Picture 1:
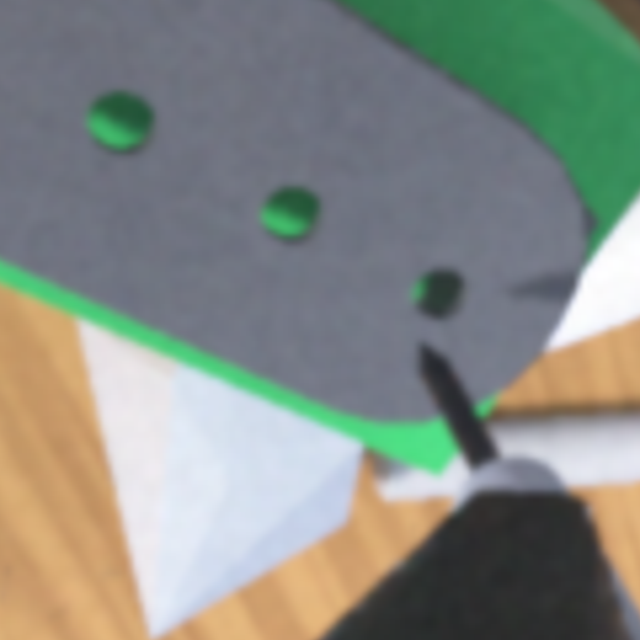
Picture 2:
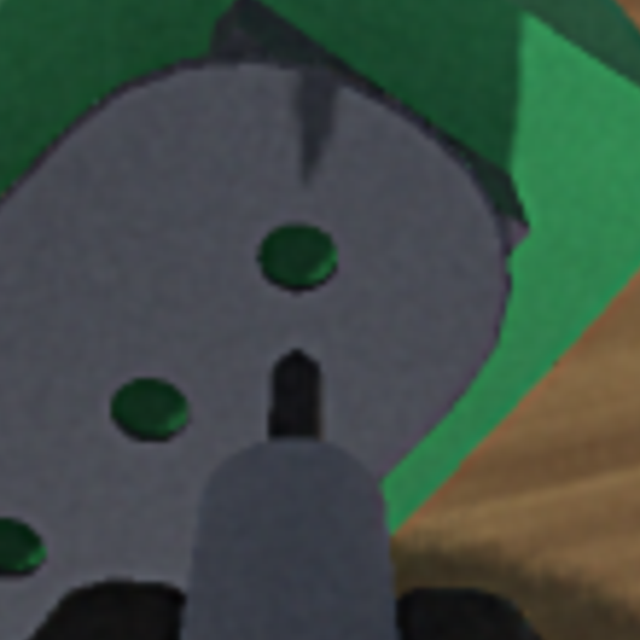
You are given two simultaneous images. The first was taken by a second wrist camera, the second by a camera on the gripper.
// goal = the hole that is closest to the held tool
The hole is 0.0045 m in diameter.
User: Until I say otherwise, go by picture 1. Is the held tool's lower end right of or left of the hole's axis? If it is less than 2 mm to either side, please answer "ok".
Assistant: left

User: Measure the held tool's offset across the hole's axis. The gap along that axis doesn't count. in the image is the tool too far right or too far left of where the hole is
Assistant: too far left

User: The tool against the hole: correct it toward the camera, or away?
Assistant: away

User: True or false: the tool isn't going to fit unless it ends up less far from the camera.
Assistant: False
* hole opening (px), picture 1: [440, 294]
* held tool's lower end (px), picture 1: [421, 344]
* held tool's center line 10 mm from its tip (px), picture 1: [457, 411]
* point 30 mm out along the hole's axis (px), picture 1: [561, 500]
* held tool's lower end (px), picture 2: [297, 351]
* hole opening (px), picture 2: [297, 258]
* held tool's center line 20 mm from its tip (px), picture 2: [293, 491]
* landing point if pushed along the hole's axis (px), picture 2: [298, 311]
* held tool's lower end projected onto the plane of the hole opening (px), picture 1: [397, 301]

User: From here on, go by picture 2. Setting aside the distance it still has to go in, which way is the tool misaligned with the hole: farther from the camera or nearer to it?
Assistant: Farther

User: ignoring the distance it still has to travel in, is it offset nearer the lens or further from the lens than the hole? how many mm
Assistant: further from the lens, 3.5 mm
